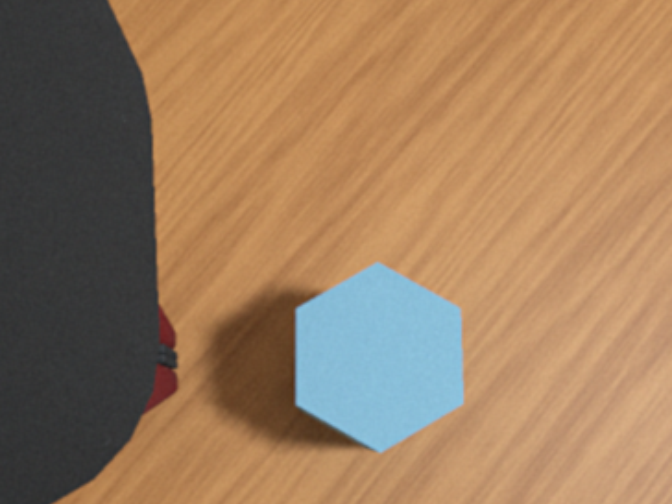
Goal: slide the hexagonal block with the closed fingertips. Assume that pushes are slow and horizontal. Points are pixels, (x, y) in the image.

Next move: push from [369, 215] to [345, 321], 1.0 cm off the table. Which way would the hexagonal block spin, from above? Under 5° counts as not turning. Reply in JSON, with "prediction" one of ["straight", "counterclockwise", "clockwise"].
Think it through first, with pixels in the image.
In the image, it goes mostly down.
The center of mass is at [371, 364]. Projected to the push's height, it's at [368, 367].
The push's line passes left of the center of mass.
Pushing down, left of the center of mass, turns it counterclockwise.
Answer: {"prediction": "counterclockwise"}
